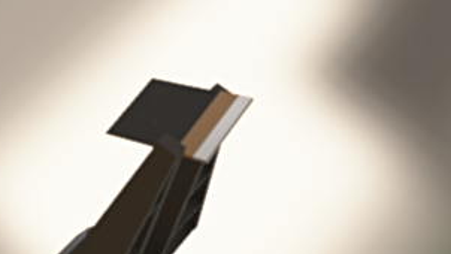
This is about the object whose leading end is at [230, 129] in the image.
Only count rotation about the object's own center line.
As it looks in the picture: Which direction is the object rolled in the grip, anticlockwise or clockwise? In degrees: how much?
12° anticlockwise

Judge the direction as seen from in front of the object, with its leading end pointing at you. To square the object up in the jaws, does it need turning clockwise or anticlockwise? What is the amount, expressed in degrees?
12° clockwise

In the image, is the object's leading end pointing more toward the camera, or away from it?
toward
